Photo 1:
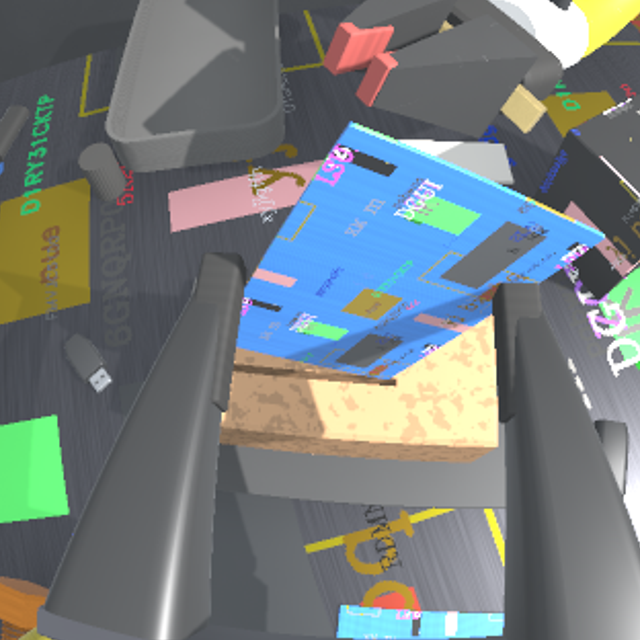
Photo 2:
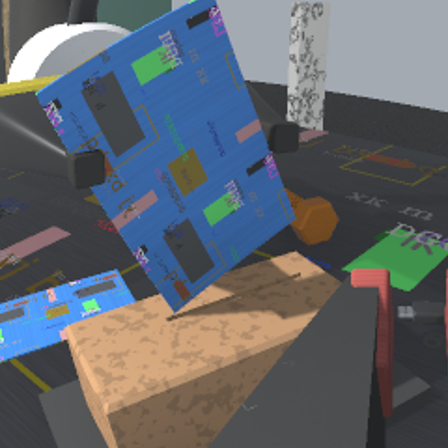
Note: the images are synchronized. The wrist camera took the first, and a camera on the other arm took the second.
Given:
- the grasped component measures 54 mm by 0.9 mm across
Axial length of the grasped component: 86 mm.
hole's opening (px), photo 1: [307, 375]
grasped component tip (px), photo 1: [304, 361]
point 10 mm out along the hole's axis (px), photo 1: [305, 364]
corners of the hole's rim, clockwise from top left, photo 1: [220, 361], [397, 378], [396, 386], [218, 369]
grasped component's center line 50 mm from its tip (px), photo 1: [391, 284]
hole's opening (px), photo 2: [237, 295]
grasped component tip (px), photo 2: [236, 263]
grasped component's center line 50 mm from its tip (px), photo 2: [175, 145]
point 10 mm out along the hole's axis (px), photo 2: [236, 270]
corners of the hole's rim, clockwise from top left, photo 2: [165, 318], [300, 272], [304, 275], [167, 322]
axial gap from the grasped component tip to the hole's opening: 13 mm
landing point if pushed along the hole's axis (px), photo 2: [238, 295]
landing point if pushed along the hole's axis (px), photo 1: [307, 374]

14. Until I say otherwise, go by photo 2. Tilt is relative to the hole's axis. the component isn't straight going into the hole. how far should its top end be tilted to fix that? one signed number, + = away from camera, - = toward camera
+15°

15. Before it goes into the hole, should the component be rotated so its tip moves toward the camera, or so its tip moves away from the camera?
It should be rotated so its tip moves toward the camera.

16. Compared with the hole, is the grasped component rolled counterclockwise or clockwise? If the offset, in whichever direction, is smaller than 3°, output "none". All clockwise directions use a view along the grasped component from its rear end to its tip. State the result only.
none

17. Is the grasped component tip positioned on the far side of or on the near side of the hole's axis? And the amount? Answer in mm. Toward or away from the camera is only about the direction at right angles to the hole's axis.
0 mm

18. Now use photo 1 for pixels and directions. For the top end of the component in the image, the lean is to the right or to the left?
right

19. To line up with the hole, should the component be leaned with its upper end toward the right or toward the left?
Its upper end should be leaned toward the left.
